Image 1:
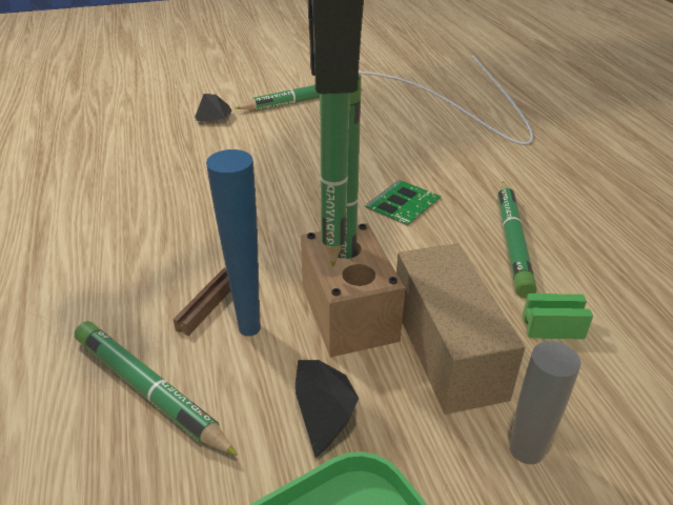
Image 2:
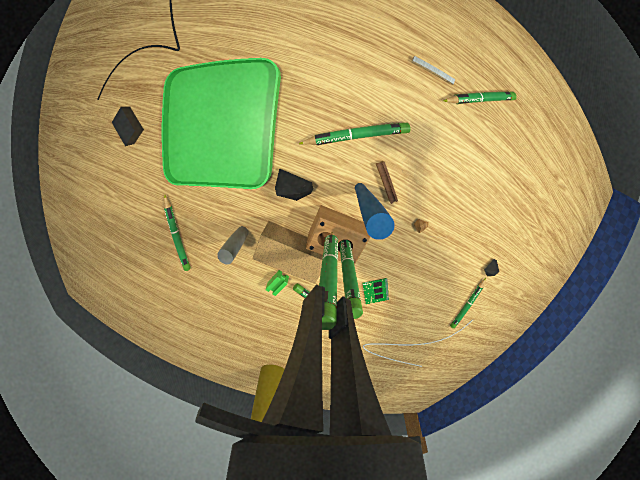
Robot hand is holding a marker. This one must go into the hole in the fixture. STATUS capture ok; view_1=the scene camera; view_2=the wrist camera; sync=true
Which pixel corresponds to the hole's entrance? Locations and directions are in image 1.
[358, 274]
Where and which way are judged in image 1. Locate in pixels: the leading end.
[332, 266]
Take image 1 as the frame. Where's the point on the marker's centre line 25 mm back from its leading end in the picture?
[333, 232]
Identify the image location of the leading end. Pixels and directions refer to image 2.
[332, 232]
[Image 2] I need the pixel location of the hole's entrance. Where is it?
[325, 239]
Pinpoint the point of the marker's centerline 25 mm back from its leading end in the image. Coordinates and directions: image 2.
[331, 242]
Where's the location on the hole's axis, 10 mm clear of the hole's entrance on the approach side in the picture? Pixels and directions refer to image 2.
[325, 243]
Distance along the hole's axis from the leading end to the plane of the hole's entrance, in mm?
8.9 mm
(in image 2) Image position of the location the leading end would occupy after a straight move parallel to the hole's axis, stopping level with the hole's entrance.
[331, 229]
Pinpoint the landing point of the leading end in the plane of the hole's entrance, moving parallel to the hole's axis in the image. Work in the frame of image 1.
[333, 278]
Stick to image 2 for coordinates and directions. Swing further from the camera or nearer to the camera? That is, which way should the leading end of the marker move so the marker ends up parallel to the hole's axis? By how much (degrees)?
2° nearer
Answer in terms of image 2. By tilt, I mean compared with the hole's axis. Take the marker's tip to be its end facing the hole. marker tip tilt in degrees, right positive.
3
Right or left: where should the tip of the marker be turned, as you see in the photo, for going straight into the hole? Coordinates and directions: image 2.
left
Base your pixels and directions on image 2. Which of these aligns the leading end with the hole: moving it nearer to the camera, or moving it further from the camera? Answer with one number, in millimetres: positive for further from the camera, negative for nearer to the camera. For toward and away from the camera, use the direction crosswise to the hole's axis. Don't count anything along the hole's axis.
13.2
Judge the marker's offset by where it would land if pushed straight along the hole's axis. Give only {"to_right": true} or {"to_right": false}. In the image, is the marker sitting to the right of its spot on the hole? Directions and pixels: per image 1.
{"to_right": false}
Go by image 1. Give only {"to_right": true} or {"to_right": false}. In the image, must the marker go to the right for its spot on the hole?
{"to_right": true}
